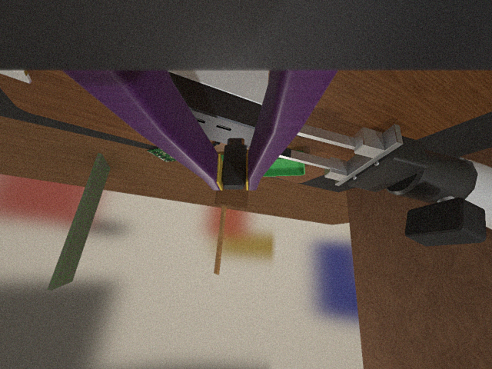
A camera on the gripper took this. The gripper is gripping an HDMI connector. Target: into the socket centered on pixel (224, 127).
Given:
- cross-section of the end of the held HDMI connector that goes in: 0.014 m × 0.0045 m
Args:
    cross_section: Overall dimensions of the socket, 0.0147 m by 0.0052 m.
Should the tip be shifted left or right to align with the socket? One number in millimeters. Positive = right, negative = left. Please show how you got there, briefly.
Tip at (236, 139), socket at (224, 127)
Gap along the axis ≈ 25.8 mm
Pushed straight in, it lands at (238, 113)
Its miss has a component of 13.0 px right
Scale that way ≈ 1.09 px/mm
Offset = 13.0 / 1.09 = 11.9 mm
=> -11.9
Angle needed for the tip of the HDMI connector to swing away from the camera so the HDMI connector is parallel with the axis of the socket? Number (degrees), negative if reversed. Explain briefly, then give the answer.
Tip at (236, 139)
30 mm back along its center line: (234, 168)
If it were straight, that would be at (232, 173)
The difference has a component of 3.9 px closer to the camera
At about 0.49 px/mm, that's 3.9 / 0.49 = 8.0 mm
Its tail end leans asin(8.0 / 30) = 15° that way, so its tip points farther from the camera
=> -15
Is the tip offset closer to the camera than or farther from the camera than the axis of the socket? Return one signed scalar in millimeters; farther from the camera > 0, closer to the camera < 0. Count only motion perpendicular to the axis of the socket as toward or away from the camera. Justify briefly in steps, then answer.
Tip at (236, 139), socket at (224, 127)
Gap along the axis ≈ 25.8 mm
Pushed straight in, it lands at (238, 113)
Its miss has a component of 16.1 px closer to the camera
Scale that way ≈ 0.64 px/mm
Offset = 16.1 / 0.64 = 25.2 mm
=> -25.2
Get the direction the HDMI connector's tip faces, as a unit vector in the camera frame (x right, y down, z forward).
[0.00, -0.81, 0.59]
